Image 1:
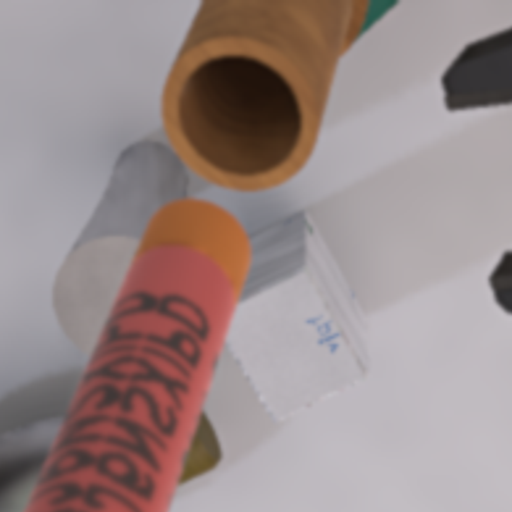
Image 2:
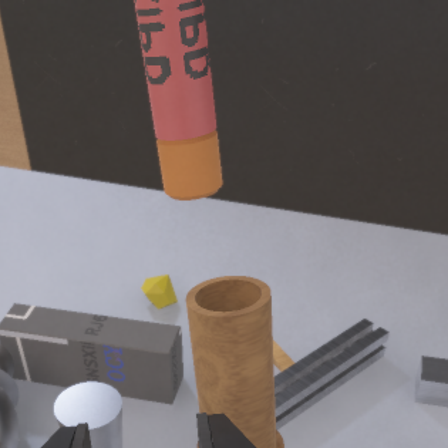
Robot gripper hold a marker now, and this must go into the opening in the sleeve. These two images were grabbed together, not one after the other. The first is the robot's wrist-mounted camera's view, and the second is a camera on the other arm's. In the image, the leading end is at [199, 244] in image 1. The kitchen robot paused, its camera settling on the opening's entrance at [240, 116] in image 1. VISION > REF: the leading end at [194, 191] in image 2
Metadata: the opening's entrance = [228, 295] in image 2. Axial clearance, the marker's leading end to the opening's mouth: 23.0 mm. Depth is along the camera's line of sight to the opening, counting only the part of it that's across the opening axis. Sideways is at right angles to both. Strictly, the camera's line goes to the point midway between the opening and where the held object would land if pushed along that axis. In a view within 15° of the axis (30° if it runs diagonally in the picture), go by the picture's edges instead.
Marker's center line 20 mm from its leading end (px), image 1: [165, 333]
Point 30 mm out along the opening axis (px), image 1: [201, 223]
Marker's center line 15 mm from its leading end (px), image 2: [183, 114]
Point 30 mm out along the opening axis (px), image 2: [217, 158]
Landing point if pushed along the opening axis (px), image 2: [204, 291]
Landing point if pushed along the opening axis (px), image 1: [228, 161]
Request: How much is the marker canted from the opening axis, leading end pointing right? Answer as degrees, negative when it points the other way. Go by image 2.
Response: 2
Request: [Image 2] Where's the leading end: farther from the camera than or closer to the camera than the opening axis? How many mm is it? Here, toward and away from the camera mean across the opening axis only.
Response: 2.9 mm farther
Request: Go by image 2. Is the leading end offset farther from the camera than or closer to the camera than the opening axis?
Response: Farther
